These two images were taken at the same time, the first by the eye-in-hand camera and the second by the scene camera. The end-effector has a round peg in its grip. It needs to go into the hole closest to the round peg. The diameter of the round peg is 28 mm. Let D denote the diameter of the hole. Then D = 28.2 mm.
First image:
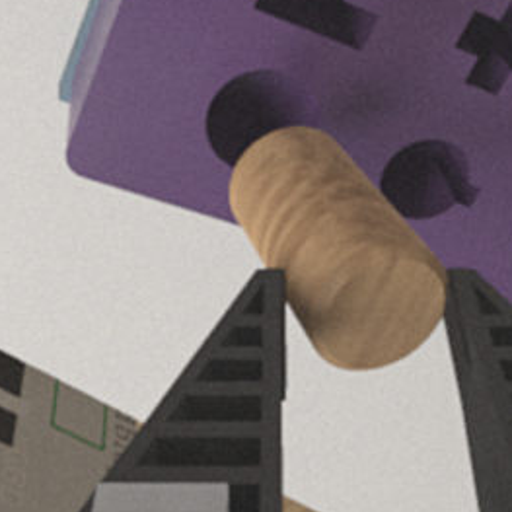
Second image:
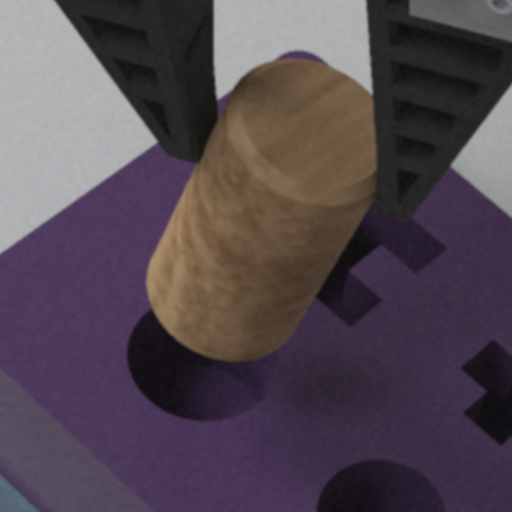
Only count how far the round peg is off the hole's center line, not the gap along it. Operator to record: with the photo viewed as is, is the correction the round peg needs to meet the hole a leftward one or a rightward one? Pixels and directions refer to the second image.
Leftward
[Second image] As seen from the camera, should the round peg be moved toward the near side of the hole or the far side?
far
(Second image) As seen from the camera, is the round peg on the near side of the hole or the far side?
near
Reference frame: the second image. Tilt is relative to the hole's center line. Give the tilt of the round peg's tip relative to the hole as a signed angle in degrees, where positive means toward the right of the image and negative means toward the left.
-11°
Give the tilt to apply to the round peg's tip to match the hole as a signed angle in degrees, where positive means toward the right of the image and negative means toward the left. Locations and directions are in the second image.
+11°
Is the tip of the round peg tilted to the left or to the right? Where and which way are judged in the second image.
The tip is tilted to the left.
